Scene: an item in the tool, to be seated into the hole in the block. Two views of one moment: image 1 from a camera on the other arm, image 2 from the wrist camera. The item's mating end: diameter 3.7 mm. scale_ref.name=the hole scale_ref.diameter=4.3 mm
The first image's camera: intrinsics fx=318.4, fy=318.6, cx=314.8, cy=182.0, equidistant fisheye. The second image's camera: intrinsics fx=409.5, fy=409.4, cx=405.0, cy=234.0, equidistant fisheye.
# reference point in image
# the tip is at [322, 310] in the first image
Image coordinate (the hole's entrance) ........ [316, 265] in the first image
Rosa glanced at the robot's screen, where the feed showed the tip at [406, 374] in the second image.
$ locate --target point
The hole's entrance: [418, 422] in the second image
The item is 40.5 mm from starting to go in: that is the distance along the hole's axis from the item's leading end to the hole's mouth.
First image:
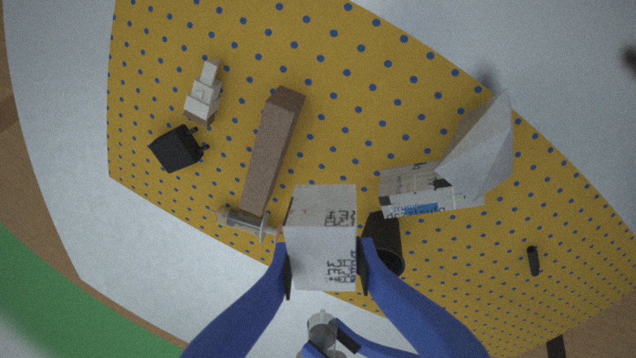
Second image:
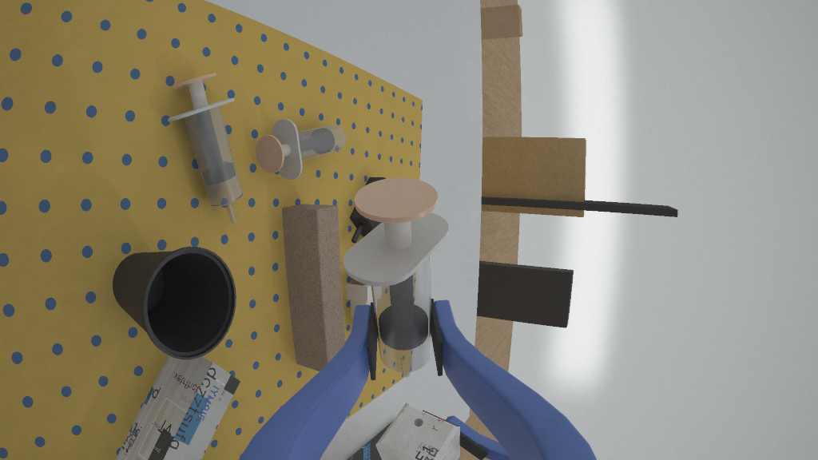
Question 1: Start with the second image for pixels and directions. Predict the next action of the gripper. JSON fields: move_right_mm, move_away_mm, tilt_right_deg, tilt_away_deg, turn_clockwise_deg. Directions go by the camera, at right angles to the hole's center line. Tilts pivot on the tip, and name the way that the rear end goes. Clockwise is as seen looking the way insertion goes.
{"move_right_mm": 1.1, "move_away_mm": -1.4, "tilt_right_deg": -4, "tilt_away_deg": -2, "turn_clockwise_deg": 0}
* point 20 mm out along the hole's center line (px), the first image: [320, 291]
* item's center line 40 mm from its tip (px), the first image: [321, 345]
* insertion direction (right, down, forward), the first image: [-0.09, -0.86, -0.51]
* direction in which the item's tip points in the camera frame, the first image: [0.00, -0.87, -0.49]
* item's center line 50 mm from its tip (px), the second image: [400, 277]
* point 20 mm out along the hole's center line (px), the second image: [414, 402]
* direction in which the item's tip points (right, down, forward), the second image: [0.04, 0.83, 0.56]
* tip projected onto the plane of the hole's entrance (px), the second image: [415, 420]
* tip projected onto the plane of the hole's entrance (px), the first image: [316, 263]
